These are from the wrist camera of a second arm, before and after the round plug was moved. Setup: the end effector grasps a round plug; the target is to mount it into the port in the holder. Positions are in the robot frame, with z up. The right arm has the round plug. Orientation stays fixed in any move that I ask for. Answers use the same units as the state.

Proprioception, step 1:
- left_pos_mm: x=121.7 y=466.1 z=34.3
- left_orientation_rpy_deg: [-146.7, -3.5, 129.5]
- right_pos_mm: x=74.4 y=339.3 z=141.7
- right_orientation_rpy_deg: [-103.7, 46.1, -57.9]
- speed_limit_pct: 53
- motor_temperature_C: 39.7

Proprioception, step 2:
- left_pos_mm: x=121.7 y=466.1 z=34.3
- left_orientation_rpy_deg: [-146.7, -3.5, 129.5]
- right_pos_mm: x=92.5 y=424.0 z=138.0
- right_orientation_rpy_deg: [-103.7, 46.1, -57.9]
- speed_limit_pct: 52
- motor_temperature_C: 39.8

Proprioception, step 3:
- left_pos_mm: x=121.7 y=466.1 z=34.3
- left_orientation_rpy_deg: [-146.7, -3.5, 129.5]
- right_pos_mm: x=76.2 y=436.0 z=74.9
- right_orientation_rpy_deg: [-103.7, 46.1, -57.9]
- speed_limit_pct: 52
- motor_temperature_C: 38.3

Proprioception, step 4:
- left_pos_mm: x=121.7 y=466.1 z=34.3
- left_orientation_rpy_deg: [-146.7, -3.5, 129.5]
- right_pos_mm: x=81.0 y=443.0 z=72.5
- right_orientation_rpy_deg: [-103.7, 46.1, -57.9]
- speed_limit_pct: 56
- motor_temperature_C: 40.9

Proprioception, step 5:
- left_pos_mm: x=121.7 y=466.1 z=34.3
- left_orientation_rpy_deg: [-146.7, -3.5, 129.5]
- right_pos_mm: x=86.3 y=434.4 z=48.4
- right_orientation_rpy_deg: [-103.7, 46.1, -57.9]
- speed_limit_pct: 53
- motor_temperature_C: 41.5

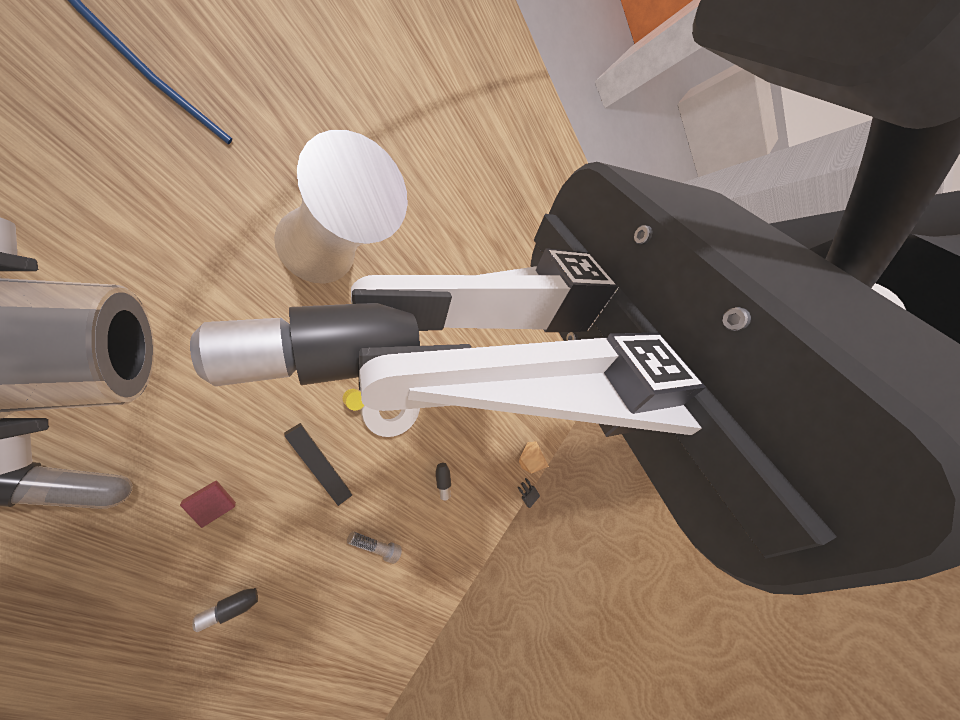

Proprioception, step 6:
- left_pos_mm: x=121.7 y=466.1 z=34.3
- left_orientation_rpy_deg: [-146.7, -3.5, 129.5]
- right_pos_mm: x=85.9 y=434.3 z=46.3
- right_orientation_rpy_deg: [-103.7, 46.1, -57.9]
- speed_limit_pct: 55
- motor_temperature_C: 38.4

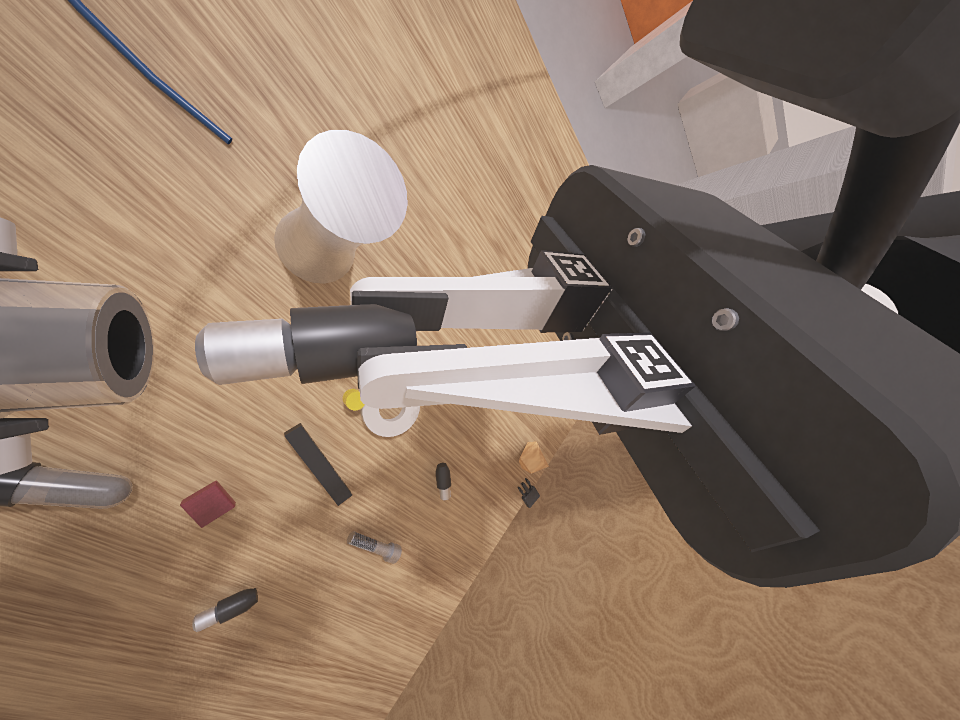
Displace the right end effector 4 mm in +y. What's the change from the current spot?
x=0.0 y=4.0 z=0.0
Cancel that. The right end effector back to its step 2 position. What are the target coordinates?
x=92.5 y=424.0 z=138.0
